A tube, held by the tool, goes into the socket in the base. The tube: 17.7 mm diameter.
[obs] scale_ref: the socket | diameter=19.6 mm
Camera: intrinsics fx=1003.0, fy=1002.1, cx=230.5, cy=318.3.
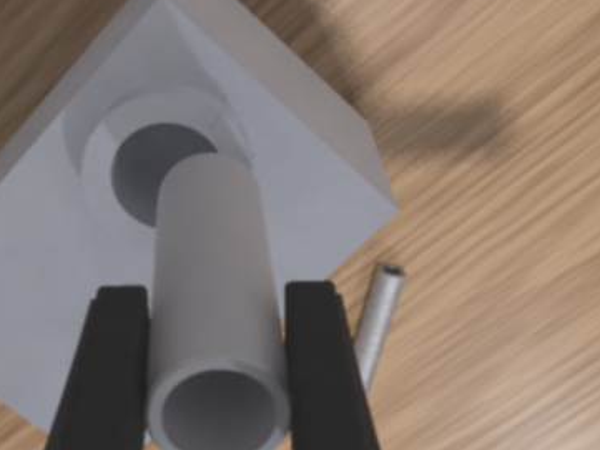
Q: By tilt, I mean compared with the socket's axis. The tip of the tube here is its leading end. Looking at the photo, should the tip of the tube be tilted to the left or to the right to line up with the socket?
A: To the right.
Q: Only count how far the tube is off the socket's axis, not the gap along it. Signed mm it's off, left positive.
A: -7.5 mm
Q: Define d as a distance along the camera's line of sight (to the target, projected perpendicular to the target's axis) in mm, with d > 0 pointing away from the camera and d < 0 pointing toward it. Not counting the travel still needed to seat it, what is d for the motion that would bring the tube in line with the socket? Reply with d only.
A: -2.5
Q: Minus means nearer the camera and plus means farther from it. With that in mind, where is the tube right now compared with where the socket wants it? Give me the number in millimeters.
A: +2.5 mm
